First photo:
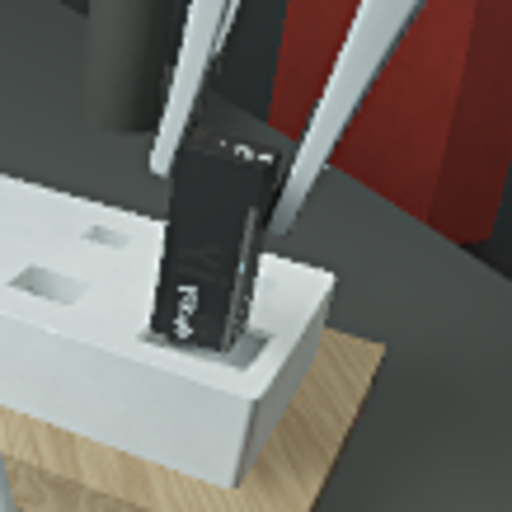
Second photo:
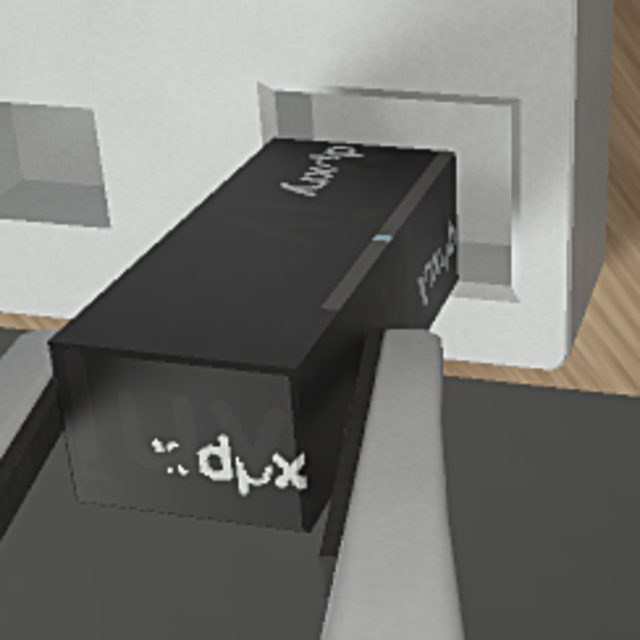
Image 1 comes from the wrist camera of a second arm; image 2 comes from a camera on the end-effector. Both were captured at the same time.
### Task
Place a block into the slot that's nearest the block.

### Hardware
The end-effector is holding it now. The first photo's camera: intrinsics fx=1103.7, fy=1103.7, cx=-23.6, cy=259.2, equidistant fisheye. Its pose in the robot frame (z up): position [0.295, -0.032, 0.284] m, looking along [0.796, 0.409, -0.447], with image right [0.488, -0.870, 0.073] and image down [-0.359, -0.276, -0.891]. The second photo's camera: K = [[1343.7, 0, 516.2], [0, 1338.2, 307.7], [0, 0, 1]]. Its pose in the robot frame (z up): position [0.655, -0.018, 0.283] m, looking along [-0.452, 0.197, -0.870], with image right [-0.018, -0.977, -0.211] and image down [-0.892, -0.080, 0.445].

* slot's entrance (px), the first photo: [207, 336]
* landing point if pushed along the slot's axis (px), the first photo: [196, 335]
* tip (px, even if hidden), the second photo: [368, 208]
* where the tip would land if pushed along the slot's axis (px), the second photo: [371, 203]
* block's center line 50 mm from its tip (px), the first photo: [225, 179]
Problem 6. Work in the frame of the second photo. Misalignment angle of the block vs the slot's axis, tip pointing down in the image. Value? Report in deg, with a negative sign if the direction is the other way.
0
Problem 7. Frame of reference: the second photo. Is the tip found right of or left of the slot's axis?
left
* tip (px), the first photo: [197, 330]
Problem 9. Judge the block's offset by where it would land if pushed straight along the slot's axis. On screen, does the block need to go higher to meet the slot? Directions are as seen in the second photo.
Yes
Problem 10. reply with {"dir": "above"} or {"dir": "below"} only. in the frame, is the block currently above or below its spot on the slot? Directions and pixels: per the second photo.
{"dir": "below"}
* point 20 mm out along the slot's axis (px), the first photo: [218, 278]
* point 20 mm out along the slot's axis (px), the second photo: [344, 253]
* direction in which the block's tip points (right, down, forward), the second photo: [0.21, -0.45, 0.87]
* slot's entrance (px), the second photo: [391, 194]
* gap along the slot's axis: 1.8 mm
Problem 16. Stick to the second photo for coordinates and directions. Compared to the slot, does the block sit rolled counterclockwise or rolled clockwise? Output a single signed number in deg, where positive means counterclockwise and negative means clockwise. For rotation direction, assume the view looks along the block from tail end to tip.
0
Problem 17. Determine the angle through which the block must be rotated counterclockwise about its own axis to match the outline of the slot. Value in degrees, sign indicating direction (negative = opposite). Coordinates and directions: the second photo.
0
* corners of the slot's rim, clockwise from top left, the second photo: [269, 93], [508, 110], [508, 291], [284, 270]
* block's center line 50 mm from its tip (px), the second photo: [221, 388]
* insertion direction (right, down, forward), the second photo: [0.21, -0.45, 0.87]
